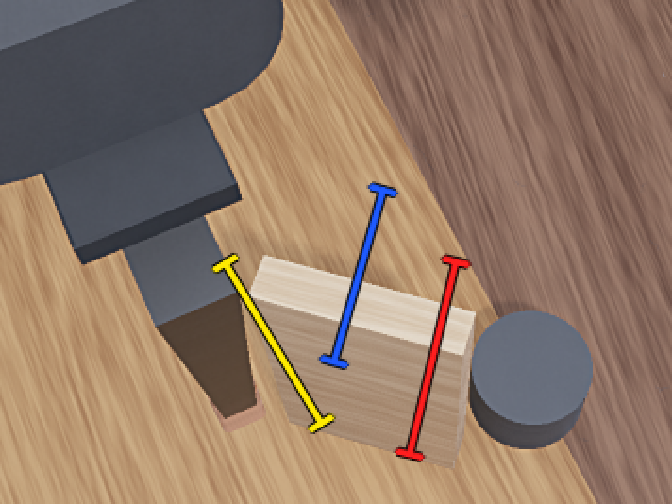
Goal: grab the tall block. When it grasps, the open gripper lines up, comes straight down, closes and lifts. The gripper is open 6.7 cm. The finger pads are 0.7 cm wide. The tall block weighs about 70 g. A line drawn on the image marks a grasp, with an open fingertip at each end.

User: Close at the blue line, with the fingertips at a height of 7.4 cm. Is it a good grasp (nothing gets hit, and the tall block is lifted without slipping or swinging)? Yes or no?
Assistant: No
